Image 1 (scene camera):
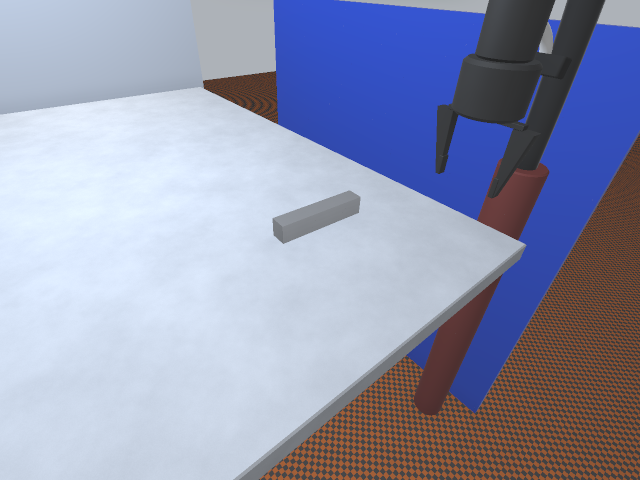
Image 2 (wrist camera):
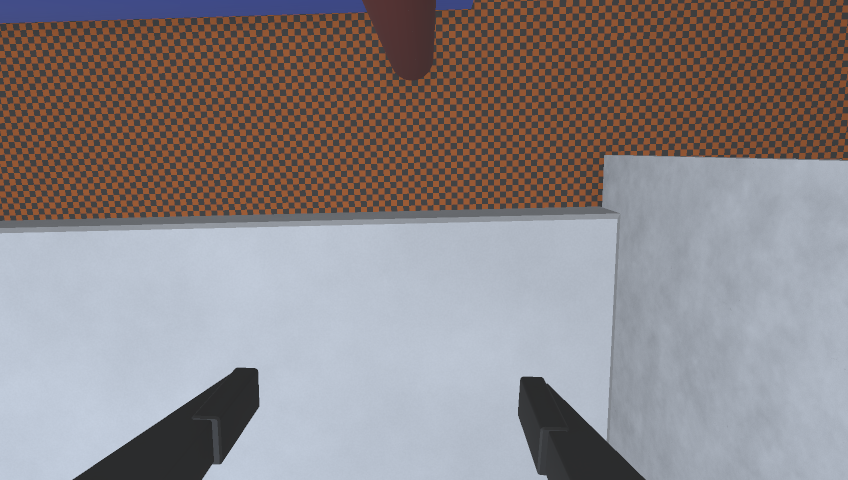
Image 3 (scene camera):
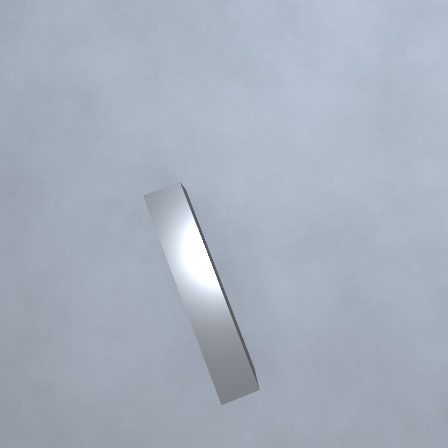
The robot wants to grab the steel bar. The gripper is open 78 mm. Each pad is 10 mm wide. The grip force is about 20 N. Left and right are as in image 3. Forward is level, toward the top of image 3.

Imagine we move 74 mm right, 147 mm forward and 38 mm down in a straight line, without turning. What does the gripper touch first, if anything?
Nothing
